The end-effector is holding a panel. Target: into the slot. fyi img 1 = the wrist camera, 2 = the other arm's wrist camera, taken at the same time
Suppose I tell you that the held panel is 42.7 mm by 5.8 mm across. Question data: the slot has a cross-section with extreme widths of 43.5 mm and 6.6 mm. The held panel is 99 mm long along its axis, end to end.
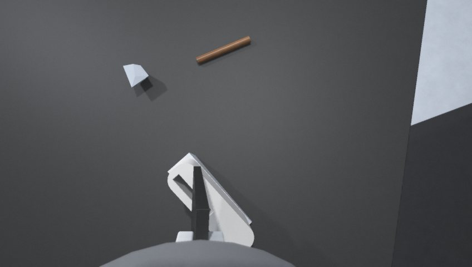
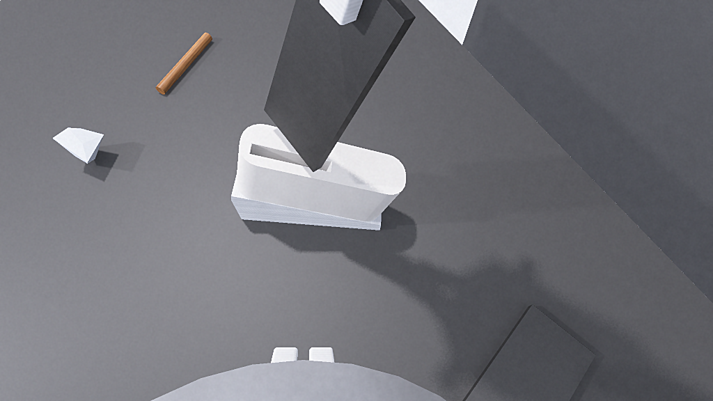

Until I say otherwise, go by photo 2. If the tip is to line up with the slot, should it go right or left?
right
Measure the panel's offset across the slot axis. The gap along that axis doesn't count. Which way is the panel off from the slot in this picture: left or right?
left
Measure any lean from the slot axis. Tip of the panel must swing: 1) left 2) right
2
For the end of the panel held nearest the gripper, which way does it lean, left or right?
right
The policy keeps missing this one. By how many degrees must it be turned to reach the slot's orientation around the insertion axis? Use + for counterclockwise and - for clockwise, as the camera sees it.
44°
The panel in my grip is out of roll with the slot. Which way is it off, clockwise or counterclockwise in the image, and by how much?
Clockwise, by 44°.
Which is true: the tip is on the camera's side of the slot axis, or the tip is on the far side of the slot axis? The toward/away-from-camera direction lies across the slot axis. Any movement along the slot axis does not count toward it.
far side
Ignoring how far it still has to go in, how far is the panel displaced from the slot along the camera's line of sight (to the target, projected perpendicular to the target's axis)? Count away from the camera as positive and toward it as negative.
+5 mm
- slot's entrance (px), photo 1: [193, 195]
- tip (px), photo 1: [196, 192]
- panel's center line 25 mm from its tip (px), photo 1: [196, 202]
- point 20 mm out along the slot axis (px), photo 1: [192, 202]
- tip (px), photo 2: [292, 138]
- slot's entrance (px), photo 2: [291, 157]
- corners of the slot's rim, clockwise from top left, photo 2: [252, 143], [331, 161], [330, 171], [249, 153]
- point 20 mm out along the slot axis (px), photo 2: [298, 136]
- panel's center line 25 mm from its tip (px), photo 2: [304, 110]
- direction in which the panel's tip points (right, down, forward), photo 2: [-0.37, 0.41, 0.83]
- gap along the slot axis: 9 mm
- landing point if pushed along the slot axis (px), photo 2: [289, 148]
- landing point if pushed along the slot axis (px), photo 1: [196, 189]
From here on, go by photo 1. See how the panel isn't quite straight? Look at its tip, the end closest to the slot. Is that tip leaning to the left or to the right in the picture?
Left
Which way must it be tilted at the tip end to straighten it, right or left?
right
